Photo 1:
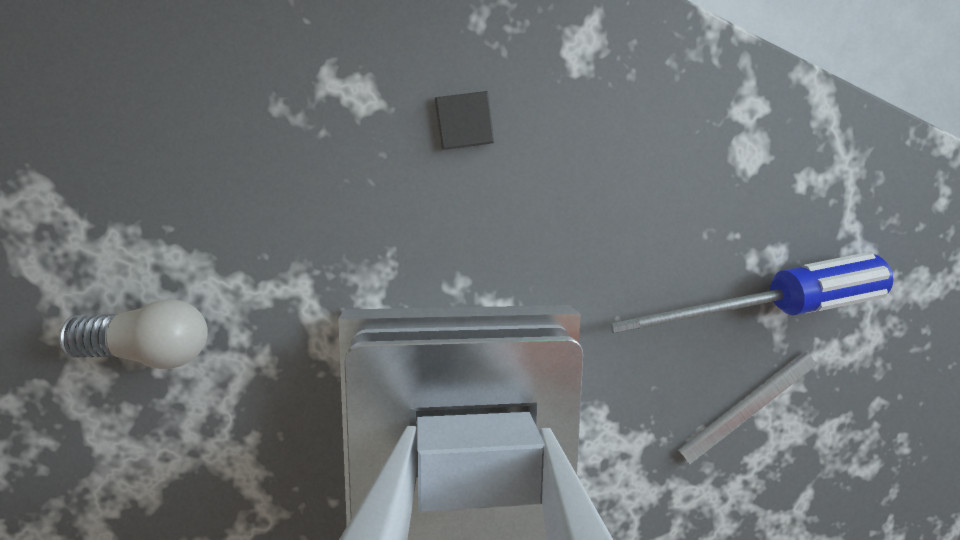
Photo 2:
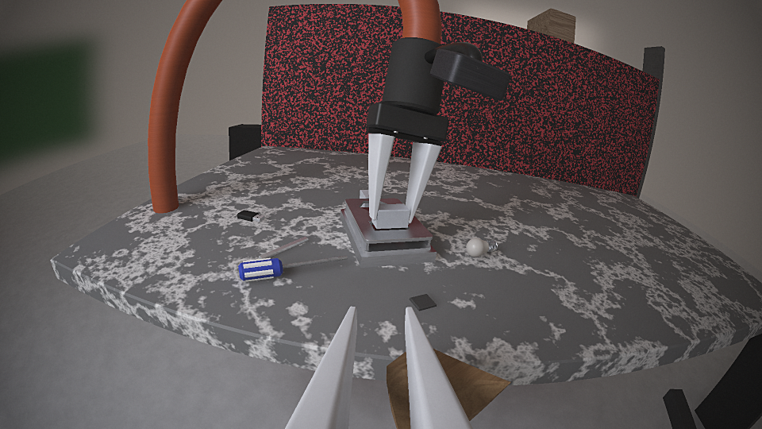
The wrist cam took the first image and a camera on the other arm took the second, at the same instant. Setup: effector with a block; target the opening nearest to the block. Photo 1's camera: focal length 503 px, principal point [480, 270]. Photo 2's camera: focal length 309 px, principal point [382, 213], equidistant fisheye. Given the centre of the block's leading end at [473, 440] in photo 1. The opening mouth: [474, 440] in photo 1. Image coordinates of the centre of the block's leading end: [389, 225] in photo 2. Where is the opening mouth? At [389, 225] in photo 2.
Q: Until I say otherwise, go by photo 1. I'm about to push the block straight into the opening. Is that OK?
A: Yes. It's lined up and straight, so guide it straight in.
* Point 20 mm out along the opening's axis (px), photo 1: [481, 475]
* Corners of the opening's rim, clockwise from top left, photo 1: [416, 413], [531, 408], [529, 465], [416, 472]
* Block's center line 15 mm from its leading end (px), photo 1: [479, 466]
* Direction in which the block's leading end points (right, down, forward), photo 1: [-0.12, -0.18, 0.98]
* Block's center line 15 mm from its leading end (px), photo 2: [391, 212]
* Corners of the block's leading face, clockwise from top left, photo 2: [372, 222], [401, 221], [406, 227], [376, 229]
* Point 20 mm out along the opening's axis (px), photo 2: [391, 208]
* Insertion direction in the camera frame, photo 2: [-0.09, 0.92, 0.37]
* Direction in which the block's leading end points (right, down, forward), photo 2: [-0.09, 0.92, 0.37]
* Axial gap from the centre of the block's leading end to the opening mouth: 0.0002 m
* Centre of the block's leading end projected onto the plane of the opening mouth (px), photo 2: [389, 225]
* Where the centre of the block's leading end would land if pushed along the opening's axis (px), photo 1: [473, 440]
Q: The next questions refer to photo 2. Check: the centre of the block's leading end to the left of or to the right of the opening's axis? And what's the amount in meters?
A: 0.0001 m right
